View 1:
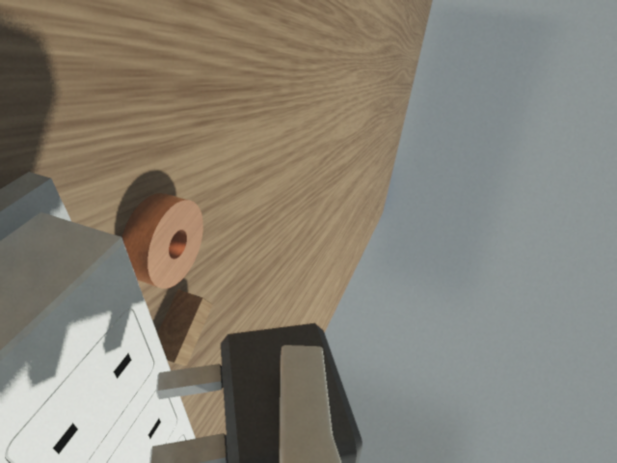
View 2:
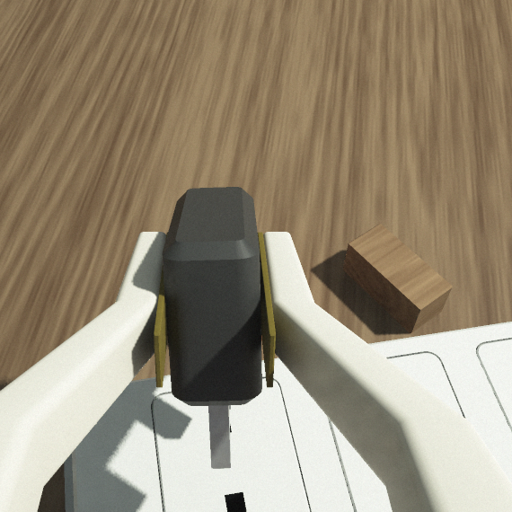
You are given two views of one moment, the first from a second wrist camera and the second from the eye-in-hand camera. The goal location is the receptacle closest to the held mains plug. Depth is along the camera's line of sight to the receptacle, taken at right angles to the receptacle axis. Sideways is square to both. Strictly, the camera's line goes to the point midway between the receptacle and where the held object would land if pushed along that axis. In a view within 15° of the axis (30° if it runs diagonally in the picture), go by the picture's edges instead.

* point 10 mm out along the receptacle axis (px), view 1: [125, 412]
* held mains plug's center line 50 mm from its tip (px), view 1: [333, 391]
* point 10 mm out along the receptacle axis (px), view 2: [228, 447]
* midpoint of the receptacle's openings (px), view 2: [228, 462]
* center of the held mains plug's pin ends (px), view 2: [222, 430]
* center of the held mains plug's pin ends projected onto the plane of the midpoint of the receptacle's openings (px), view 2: [223, 461]

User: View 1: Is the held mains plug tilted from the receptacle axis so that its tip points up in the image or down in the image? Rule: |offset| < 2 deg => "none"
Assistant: down

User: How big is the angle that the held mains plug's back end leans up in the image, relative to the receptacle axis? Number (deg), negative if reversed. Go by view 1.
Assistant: +30

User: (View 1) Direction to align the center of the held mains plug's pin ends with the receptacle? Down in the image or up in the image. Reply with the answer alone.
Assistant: down

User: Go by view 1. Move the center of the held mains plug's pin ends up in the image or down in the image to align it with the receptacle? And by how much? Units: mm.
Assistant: down, 0.8 mm

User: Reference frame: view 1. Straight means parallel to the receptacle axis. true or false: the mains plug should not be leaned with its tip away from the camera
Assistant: false

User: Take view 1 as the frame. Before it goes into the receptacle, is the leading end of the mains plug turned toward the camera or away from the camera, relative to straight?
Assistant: toward
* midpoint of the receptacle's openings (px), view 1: [96, 399]
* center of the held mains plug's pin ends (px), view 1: [154, 421]
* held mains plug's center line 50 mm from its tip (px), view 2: [212, 217]

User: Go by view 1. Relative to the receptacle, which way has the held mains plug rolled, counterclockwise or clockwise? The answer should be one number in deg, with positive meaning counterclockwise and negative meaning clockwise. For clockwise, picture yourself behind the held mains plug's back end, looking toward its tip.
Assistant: -10

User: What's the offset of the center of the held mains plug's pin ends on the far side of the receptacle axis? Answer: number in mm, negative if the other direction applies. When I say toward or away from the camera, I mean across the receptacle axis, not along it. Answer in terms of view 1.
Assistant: -1.1

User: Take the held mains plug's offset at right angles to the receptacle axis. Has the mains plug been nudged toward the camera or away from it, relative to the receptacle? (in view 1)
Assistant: Toward it
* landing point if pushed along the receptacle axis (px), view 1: [96, 395]

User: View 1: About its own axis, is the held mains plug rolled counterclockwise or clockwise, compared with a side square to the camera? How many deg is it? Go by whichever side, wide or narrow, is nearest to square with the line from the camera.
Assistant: clockwise, 34 deg

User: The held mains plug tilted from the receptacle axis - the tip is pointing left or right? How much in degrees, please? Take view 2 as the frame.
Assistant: right, 1 deg

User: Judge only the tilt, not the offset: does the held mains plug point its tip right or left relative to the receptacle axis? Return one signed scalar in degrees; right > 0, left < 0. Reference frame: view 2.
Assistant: +1
